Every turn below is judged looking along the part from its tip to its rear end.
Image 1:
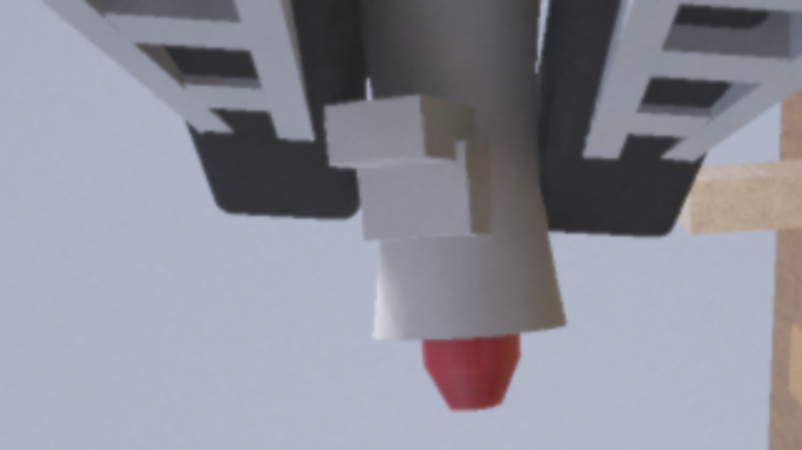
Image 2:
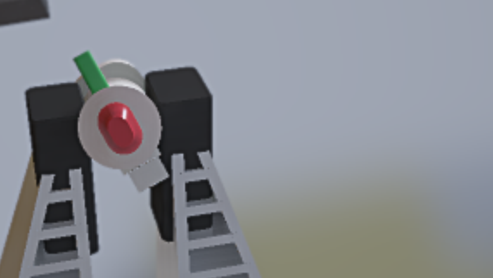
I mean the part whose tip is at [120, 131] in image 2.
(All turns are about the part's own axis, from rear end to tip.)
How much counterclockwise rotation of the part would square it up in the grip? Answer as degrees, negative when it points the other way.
-22
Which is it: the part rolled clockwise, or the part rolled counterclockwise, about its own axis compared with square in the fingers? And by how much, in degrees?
counterclockwise, 22°
